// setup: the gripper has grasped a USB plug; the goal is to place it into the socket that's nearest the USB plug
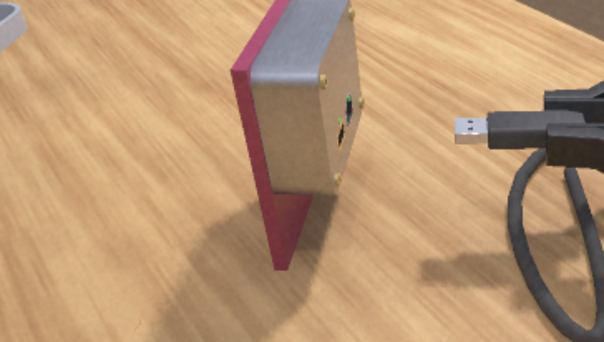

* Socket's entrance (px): (341, 134)
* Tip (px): (454, 131)
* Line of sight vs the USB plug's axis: 90°
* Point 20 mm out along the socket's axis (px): (396, 135)
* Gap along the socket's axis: 4.06 cm
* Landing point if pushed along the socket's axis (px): (342, 130)
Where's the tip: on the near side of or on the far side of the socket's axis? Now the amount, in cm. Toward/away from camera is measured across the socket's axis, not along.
Unclear from this view: somewhere between 0.40 cm to the near side and 0.90 cm to the far side. I'd look again from closer, or from another side.
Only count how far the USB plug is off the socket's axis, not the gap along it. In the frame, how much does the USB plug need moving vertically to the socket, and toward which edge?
1.7 mm, toward the bottom edge
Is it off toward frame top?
Yes
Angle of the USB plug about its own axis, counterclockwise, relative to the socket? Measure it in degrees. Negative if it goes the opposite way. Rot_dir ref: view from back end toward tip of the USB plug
0
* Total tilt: 3°
